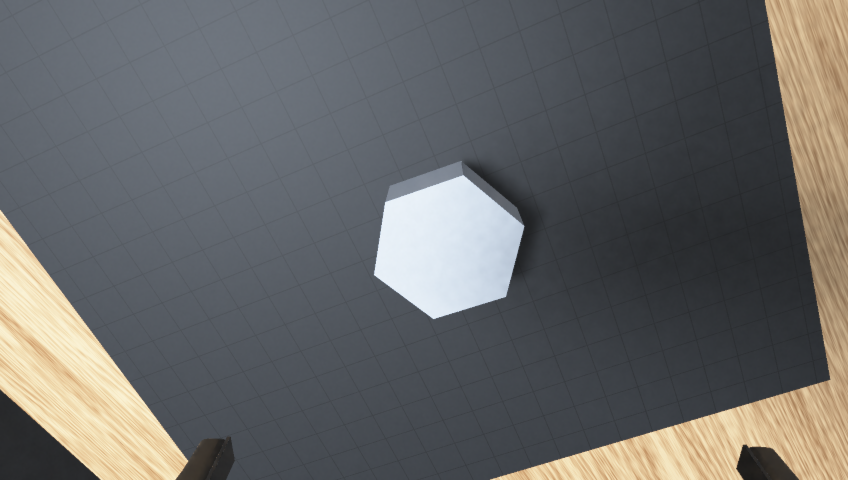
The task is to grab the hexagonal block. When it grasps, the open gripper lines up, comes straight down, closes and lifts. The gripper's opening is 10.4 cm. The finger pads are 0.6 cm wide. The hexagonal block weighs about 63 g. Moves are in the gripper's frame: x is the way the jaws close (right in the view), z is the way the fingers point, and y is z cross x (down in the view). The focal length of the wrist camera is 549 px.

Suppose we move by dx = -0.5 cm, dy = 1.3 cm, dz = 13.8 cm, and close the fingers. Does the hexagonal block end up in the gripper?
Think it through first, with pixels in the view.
Open fingertips: [331, 245] and [564, 247]
Their height above the table: 1.3 cm
Way in: clear.
The fingers overlap it by 1.1 cm from their tips.
Width at the pads: 6.0 cm
Once gripped, the pads press on it about 10° from head-on.
Weight: about 63 g
Center of mass: [447, 240], 0.3 cm horizontally from the middle of where it's gripped
The pads can hold that.
Answer: Yes.

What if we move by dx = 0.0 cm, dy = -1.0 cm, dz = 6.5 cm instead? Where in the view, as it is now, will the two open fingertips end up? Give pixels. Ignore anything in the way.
[302, 269] and [639, 272]

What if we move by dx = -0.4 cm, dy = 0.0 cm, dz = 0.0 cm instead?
[214, 448] and [720, 456]

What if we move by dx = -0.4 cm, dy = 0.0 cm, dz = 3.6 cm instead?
[263, 350] and [653, 354]
